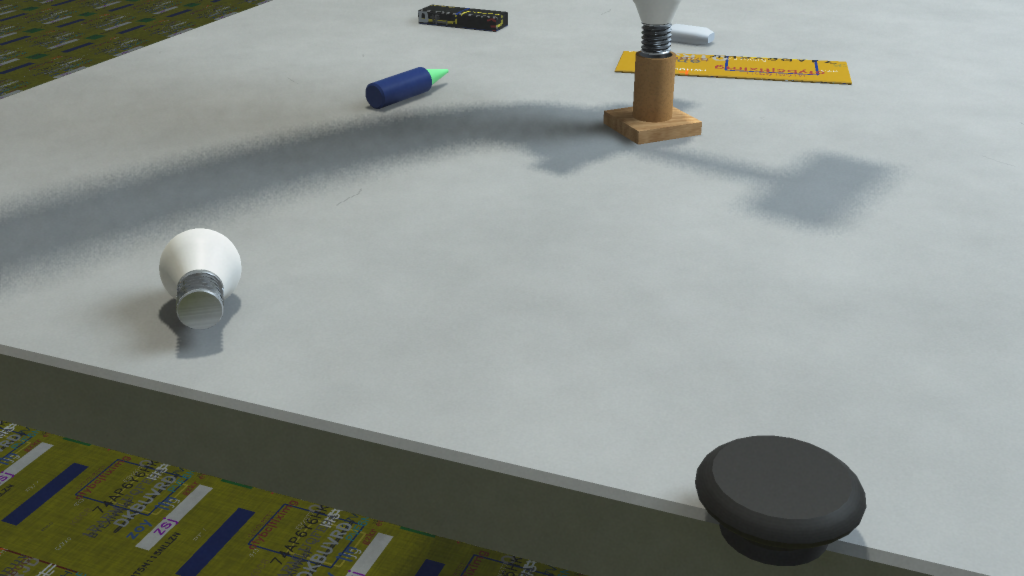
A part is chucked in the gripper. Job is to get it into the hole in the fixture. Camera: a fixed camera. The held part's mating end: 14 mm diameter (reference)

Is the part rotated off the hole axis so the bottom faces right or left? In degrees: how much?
2° right

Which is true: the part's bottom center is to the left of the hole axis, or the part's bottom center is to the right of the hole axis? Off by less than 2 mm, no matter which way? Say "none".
none

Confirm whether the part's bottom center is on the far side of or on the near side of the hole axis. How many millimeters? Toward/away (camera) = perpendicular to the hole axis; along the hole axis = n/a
0.8 mm to the near side

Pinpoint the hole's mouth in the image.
(655, 54)

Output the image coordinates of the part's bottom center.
(655, 51)

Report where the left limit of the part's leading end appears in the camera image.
(641, 51)

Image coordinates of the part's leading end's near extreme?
(655, 55)

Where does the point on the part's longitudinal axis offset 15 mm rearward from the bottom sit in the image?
(656, 18)

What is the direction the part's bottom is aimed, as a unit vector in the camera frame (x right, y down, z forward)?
[0.03, 0.89, 0.46]

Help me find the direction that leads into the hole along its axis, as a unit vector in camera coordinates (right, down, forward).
[0.00, 0.89, 0.45]

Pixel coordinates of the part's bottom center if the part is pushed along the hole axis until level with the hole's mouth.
(655, 54)

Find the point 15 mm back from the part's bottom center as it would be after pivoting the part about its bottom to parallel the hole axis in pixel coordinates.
(657, 18)
